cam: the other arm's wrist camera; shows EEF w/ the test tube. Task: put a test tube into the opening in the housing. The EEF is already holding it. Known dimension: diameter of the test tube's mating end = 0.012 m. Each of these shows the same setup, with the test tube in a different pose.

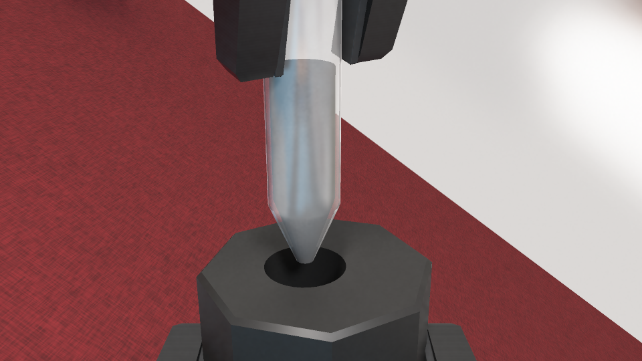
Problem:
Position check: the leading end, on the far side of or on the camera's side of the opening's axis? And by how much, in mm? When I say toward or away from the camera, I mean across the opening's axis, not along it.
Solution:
0.0 mm

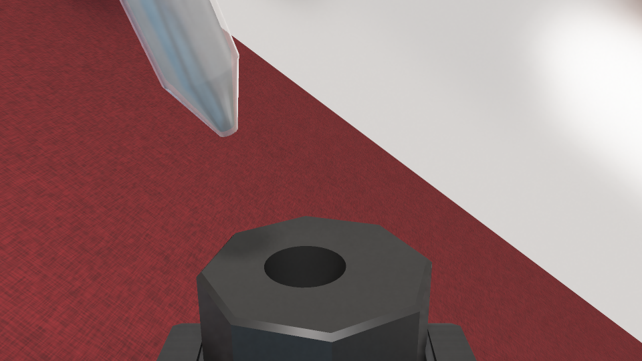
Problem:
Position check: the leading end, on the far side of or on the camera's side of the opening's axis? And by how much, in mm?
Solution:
2.9 mm to the camera's side

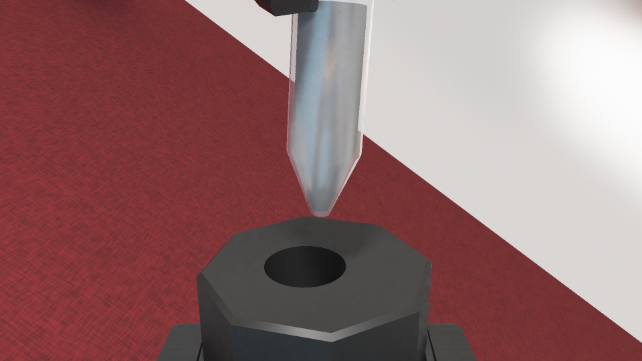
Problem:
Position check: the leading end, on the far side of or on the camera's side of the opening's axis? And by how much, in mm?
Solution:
1.0 mm to the camera's side

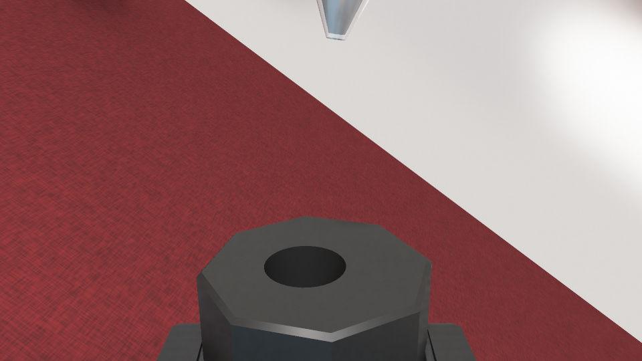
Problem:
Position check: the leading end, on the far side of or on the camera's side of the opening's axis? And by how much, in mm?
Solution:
1.2 mm to the far side

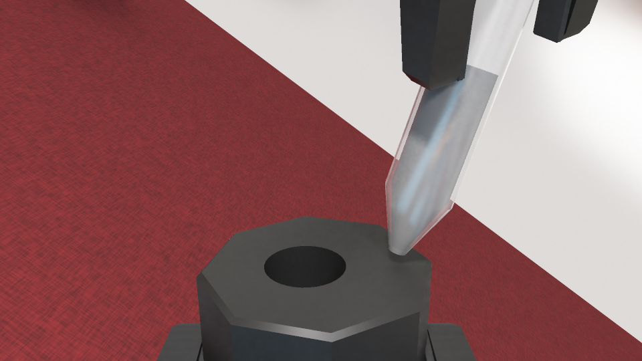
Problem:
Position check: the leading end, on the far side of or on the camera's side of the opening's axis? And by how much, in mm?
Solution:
2.3 mm to the far side

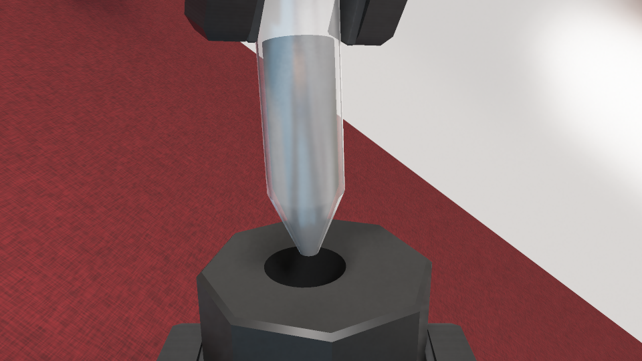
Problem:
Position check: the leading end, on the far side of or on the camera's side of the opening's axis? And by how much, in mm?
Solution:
6.2 mm to the camera's side

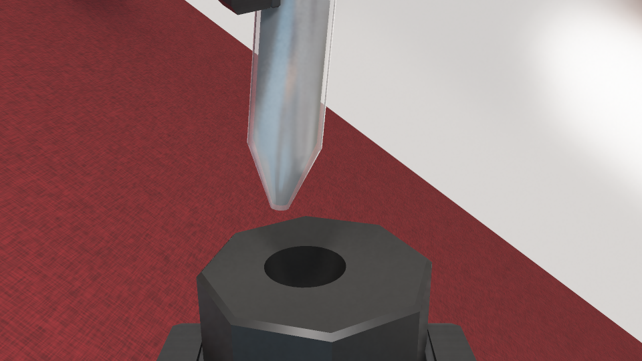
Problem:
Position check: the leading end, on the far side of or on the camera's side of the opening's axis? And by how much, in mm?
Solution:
0.5 mm to the camera's side

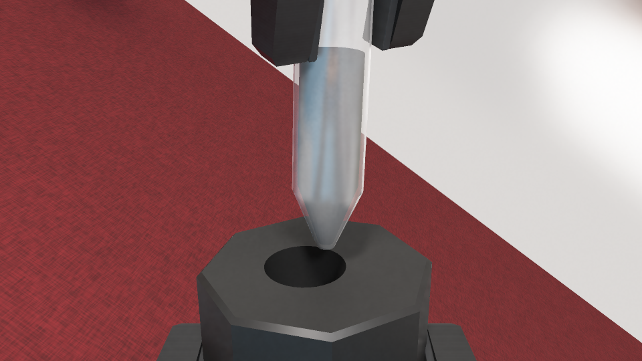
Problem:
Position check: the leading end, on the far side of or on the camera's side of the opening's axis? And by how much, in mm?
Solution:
1.9 mm to the far side
